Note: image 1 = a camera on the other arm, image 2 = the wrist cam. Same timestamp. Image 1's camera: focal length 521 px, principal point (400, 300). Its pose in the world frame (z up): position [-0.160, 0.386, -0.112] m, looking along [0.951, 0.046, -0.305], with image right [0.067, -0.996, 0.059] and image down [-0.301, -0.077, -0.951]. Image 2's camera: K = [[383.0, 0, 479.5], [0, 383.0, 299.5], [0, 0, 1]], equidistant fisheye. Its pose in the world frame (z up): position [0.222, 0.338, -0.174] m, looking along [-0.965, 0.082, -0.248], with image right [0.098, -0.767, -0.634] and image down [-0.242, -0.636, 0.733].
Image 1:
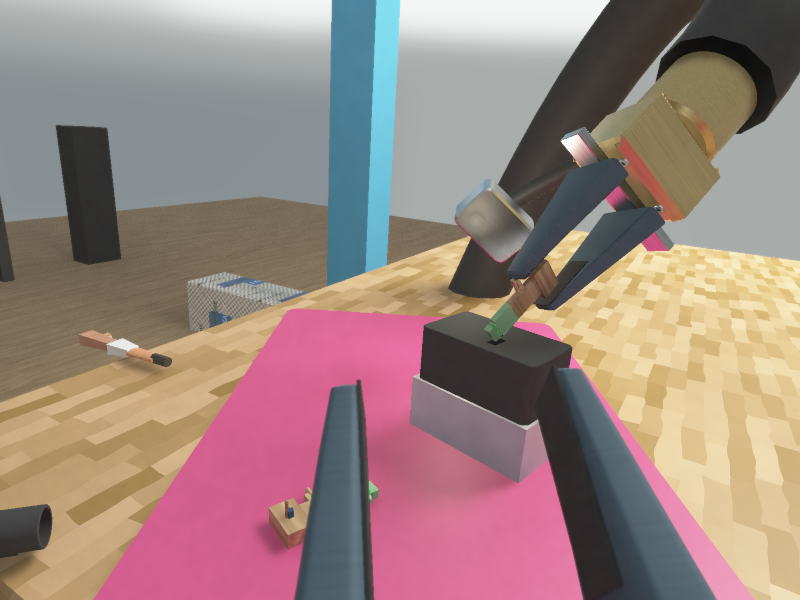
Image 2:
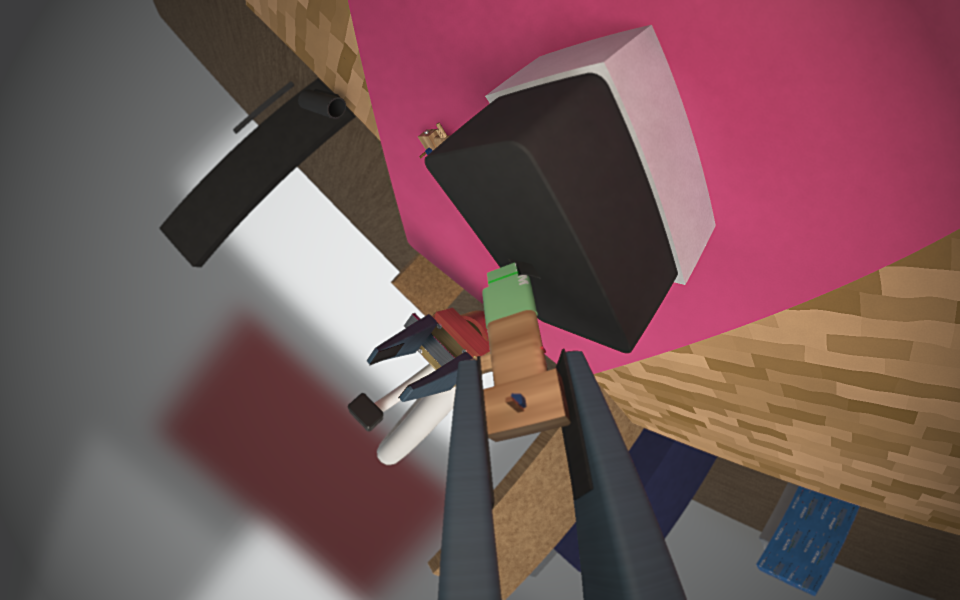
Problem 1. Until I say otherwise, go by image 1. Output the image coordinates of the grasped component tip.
(489, 335)
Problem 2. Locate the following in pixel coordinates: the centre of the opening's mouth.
(496, 341)
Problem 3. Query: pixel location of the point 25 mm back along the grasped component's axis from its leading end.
(519, 302)
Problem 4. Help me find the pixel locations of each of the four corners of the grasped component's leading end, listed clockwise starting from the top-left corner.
(483, 329), (489, 332), (495, 341), (490, 338)
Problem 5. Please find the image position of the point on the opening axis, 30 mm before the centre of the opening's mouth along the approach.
(502, 289)
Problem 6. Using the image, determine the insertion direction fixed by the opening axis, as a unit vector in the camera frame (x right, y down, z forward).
[-0.06, 0.95, 0.30]
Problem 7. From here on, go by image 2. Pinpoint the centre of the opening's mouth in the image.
(524, 268)
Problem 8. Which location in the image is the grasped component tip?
(503, 271)
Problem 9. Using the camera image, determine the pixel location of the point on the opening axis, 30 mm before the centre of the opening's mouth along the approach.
(460, 342)
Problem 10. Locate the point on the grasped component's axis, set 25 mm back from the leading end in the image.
(514, 340)
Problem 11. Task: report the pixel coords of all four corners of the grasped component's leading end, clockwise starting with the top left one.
(487, 272), (514, 262), (519, 270), (493, 280)
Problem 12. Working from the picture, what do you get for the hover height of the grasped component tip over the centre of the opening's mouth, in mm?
4.1
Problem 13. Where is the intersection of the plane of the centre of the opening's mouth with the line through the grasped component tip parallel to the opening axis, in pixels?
(511, 262)
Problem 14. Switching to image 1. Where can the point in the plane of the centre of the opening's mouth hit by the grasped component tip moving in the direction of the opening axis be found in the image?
(489, 342)
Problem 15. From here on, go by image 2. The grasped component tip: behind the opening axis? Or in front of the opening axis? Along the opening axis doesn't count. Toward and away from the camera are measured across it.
behind
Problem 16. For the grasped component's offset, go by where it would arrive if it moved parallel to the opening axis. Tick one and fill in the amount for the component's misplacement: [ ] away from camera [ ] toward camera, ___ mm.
Away from camera, 2.8 mm
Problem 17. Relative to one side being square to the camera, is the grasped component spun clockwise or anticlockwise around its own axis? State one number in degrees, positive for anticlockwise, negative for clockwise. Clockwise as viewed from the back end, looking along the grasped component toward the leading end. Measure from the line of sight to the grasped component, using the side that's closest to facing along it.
15.8
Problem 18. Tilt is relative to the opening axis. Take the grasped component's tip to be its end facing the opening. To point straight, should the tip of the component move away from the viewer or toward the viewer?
toward
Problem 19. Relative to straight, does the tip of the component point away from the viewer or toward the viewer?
away
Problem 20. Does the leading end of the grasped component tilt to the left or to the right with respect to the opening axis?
left
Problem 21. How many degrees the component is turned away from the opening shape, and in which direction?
12.0° clockwise
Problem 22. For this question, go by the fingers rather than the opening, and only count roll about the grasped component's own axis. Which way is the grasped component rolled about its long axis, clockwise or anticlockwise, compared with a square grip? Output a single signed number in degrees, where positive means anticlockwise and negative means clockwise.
24.6
